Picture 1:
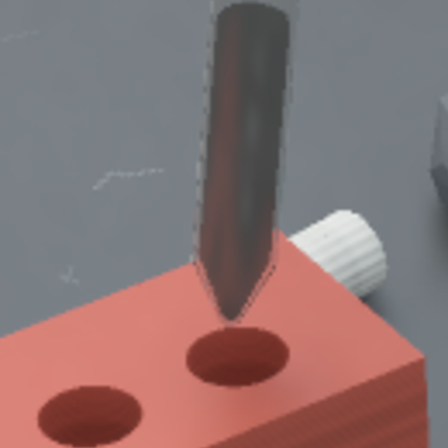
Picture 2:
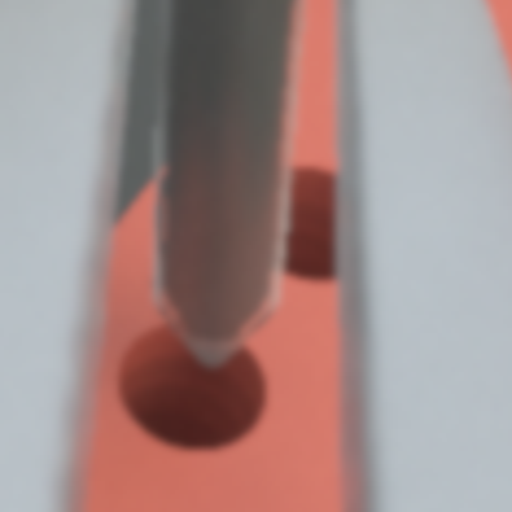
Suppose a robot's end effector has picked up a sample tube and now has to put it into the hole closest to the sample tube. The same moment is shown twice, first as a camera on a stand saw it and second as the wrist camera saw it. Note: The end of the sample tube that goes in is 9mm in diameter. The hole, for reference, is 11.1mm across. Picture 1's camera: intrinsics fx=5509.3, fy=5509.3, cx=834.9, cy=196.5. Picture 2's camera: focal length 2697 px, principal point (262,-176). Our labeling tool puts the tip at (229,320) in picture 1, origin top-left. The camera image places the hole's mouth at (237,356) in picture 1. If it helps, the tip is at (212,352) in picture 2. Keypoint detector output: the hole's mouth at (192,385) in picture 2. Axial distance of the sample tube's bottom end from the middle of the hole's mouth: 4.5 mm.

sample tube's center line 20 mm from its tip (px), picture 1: (241,170)
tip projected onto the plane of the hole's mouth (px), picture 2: (202,387)
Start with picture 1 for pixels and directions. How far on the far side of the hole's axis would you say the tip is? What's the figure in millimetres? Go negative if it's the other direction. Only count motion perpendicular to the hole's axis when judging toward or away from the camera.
0
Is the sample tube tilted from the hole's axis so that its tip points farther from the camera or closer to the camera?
farther
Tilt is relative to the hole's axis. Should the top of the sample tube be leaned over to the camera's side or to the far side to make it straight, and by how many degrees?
To the far side, 3 degrees.
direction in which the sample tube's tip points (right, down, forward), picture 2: [-0.05, 0.70, 0.71]
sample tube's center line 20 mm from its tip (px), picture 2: (222,182)
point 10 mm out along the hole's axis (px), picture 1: (231,280)
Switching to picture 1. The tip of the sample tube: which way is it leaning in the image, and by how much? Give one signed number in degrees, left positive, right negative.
7°
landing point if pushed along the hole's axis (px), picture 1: (231,354)
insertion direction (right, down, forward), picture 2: [-0.18, 0.70, 0.69]
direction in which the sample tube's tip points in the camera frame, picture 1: [-0.13, 0.80, 0.59]
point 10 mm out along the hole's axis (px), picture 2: (215,305)
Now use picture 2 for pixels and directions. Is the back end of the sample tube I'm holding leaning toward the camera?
Yes.
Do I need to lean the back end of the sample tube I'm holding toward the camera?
No.
